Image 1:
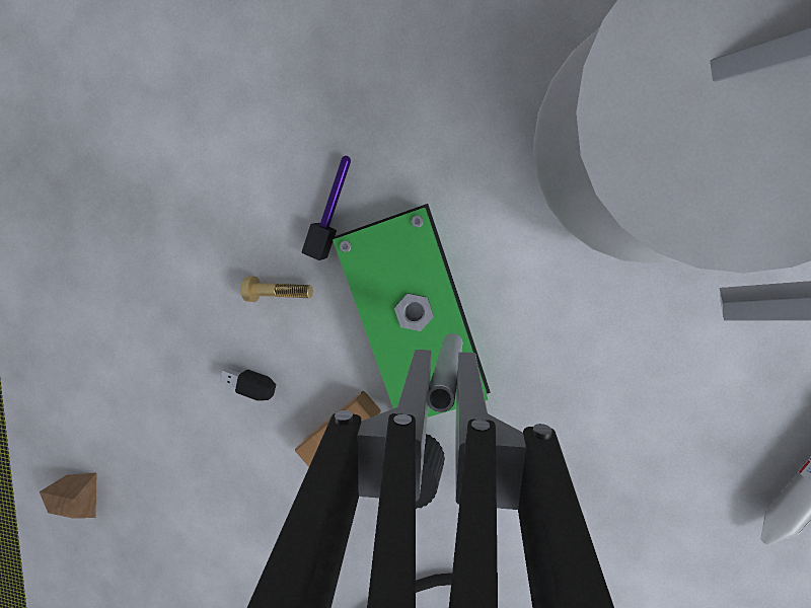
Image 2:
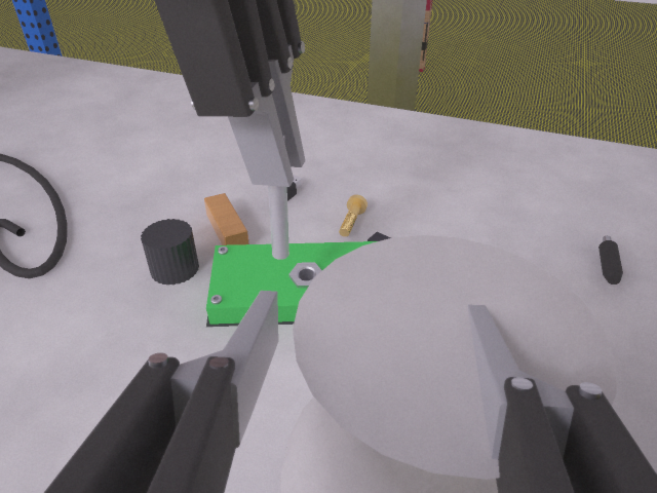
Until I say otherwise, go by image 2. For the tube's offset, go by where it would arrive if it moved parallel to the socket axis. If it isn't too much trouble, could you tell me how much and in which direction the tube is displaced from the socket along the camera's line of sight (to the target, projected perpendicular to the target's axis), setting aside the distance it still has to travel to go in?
16.3 mm toward the camera
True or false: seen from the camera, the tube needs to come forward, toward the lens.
False
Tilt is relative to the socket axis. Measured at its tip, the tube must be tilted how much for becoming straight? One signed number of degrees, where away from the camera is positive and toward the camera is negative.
+3°
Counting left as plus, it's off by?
13.9 mm
